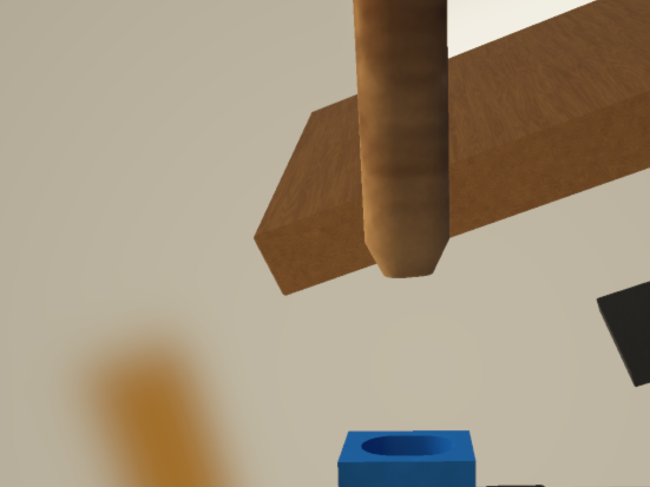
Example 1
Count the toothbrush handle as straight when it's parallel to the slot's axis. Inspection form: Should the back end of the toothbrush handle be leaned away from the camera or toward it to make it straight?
The back end should be leaned 9° away from the camera.
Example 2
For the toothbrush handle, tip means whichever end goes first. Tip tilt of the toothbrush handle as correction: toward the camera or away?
As correction, the tip should be tilted 9° toward the camera.
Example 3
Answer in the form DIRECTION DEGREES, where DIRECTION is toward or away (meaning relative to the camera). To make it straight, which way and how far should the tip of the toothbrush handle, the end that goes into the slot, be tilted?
toward 9
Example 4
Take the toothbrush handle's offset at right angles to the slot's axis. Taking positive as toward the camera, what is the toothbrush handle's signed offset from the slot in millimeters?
+2.7 mm
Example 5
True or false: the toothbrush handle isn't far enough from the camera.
True
